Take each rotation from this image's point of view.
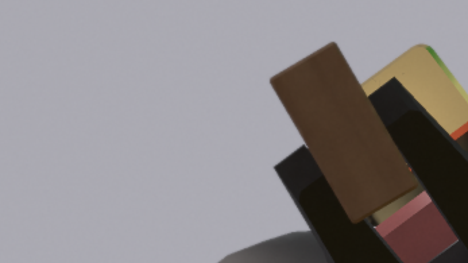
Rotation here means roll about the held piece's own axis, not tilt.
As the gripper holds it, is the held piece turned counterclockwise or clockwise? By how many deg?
Clockwise, 6°
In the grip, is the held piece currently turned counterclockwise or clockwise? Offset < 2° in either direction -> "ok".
Clockwise
